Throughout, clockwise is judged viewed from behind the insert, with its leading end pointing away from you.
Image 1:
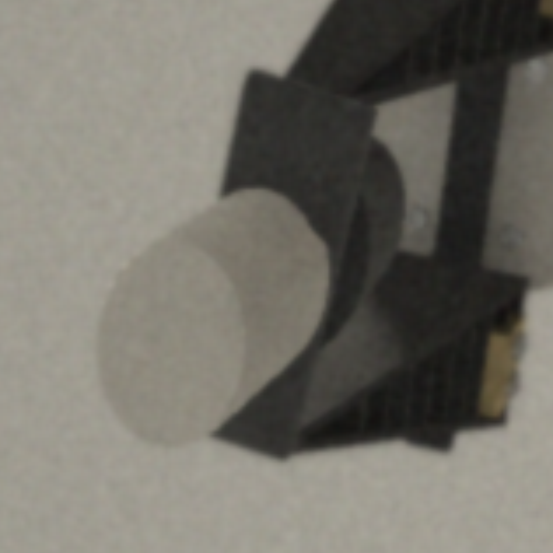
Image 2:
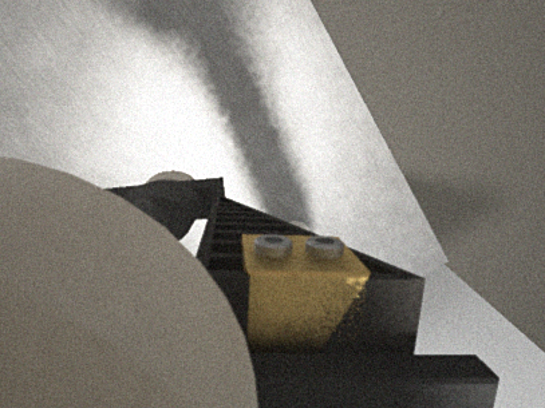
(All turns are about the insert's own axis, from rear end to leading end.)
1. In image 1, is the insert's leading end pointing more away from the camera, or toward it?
Toward

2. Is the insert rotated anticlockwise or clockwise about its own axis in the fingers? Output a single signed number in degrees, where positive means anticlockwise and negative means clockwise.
7
